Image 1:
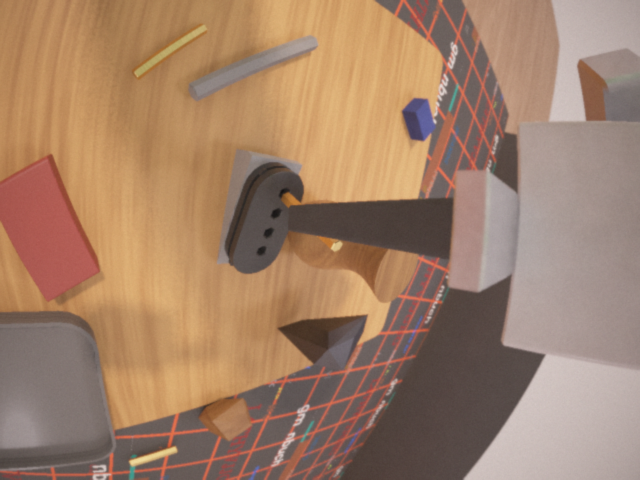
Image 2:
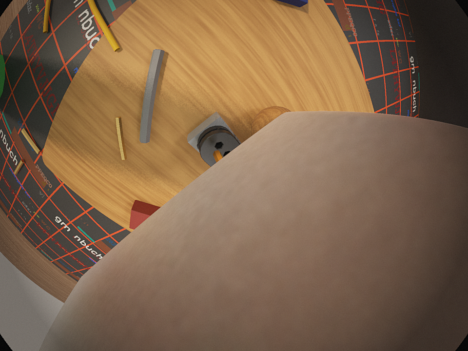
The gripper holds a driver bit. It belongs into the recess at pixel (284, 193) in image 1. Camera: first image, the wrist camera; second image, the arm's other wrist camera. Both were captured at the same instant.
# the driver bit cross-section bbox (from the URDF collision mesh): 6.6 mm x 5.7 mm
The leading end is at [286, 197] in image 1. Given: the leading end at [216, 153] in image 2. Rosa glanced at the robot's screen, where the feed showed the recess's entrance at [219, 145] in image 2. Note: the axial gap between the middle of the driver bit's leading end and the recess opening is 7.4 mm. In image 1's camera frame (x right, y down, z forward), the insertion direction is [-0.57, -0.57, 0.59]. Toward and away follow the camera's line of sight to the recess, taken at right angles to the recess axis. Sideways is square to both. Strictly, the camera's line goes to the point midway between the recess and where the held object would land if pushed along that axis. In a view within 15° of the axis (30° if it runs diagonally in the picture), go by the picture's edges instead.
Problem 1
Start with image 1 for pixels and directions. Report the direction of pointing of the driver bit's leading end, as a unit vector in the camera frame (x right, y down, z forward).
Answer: [-0.57, -0.57, 0.59]

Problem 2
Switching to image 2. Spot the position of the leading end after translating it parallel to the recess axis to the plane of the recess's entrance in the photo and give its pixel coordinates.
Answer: [214, 148]

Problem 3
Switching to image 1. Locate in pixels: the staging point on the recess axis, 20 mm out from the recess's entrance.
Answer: [304, 212]

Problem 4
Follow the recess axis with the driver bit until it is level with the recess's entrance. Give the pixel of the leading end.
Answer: [279, 190]

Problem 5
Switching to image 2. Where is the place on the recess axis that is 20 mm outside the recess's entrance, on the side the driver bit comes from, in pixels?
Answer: [226, 159]

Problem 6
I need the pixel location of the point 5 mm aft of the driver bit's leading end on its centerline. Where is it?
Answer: [218, 156]

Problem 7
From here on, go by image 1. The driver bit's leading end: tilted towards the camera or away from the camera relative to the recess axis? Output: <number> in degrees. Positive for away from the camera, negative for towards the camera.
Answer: 0

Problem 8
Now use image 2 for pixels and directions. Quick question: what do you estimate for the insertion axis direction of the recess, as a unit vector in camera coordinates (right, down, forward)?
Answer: [-0.34, -0.65, 0.68]

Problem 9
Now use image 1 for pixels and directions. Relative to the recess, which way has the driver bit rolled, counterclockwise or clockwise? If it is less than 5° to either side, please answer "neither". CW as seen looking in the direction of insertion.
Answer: neither

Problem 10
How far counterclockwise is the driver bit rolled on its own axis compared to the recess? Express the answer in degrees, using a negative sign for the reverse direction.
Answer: 0

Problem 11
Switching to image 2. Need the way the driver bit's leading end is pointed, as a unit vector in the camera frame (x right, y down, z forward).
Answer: [-0.34, -0.65, 0.68]

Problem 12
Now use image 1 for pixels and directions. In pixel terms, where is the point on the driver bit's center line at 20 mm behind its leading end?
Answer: [306, 217]

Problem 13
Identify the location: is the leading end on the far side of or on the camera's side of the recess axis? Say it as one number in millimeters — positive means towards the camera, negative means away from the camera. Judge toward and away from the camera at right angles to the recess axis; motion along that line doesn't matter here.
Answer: 4.5

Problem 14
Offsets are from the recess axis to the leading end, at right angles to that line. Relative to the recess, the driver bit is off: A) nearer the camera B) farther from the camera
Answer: A
